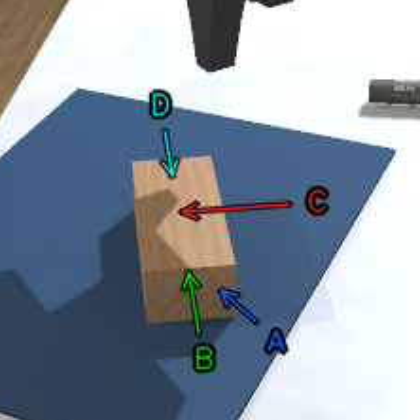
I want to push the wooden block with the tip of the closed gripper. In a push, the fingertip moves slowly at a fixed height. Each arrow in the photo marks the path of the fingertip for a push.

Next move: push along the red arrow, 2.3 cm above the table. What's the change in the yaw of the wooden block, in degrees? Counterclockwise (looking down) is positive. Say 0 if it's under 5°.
27
